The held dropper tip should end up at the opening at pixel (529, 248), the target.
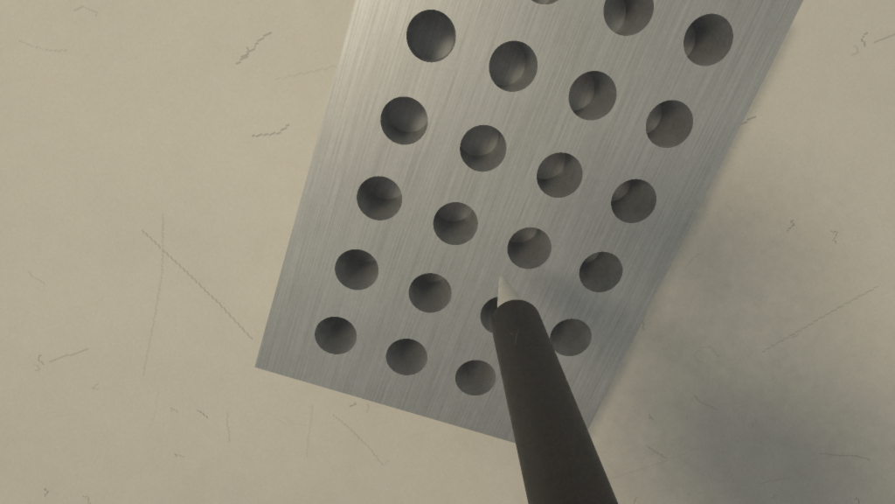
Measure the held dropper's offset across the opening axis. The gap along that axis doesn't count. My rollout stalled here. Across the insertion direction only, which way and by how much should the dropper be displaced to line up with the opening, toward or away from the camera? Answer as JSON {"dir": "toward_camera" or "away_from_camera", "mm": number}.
{"dir": "away_from_camera", "mm": 7}

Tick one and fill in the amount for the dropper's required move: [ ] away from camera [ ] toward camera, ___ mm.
Away from camera, 7 mm

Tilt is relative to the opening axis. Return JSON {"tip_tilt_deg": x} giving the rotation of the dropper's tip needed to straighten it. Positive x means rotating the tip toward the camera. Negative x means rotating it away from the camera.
{"tip_tilt_deg": 2}

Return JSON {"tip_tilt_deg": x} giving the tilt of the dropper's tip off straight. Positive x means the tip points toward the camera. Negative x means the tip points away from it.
{"tip_tilt_deg": -2}
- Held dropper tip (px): (502, 278)
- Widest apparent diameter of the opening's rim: 44 px
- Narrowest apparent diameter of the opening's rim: 41 px
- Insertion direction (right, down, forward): [-0.01, -0.33, 0.94]
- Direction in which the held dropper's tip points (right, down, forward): [-0.02, -0.30, 0.95]
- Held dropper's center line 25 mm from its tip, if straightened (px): (513, 322)
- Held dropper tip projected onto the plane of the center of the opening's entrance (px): (491, 237)
